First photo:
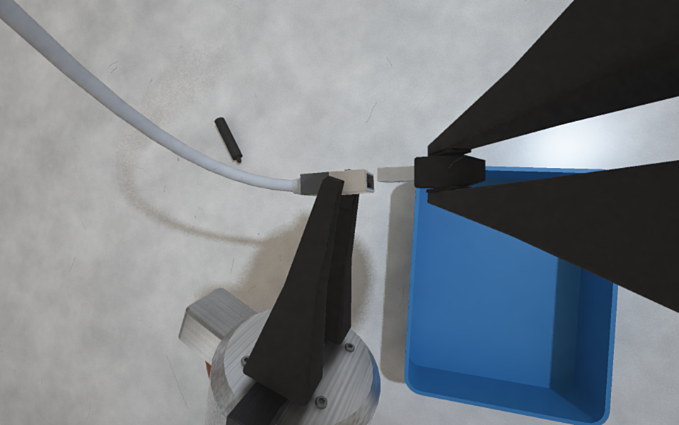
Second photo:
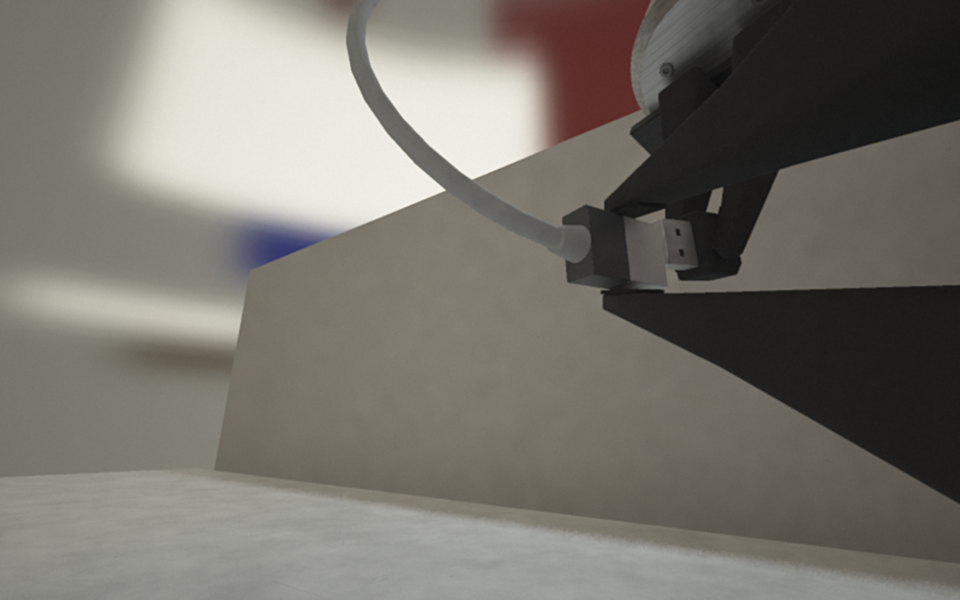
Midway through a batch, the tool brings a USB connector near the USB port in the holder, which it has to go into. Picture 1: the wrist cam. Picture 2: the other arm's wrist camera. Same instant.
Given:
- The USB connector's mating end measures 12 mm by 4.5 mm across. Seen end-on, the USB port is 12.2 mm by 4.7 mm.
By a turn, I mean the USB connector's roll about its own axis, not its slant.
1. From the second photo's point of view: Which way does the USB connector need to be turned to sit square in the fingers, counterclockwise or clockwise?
counterclockwise
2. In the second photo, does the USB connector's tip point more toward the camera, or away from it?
toward
